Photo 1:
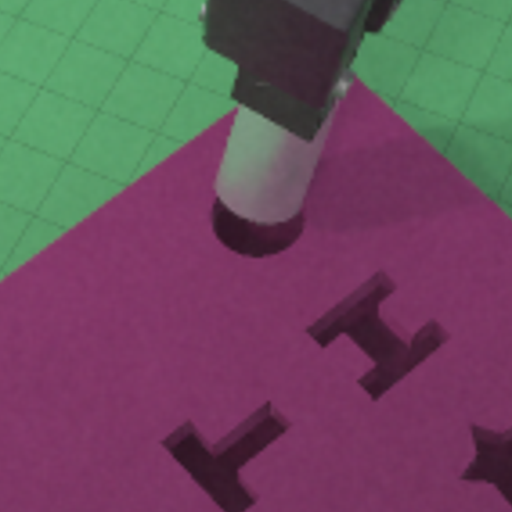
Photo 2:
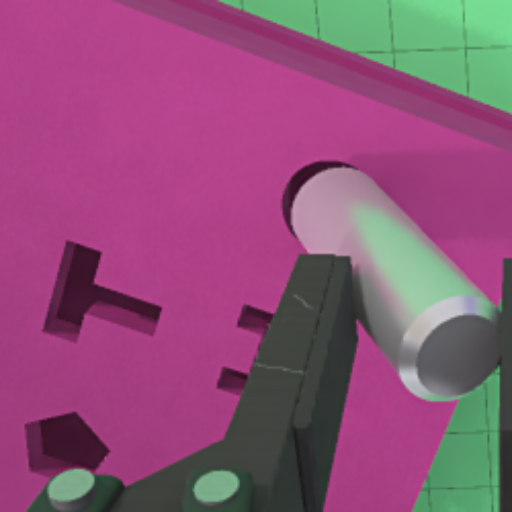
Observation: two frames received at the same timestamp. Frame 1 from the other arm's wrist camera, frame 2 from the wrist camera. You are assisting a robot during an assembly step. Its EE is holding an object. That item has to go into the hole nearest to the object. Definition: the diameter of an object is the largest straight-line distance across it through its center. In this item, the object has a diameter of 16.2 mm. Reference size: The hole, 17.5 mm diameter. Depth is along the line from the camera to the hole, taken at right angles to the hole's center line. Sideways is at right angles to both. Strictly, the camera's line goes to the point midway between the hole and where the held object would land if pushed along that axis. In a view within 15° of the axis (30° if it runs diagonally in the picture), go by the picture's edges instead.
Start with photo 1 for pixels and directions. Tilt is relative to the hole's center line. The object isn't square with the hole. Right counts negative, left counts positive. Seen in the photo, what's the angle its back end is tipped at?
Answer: -19°

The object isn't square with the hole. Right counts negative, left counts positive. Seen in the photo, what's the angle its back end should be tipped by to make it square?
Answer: 19°

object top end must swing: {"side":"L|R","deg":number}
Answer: {"side":"L","deg":19}

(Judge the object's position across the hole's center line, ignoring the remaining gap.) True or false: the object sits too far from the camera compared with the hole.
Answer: True

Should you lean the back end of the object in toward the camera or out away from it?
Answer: toward

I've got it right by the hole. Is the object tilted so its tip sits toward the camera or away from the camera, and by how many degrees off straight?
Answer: Tip toward the camera, 20°
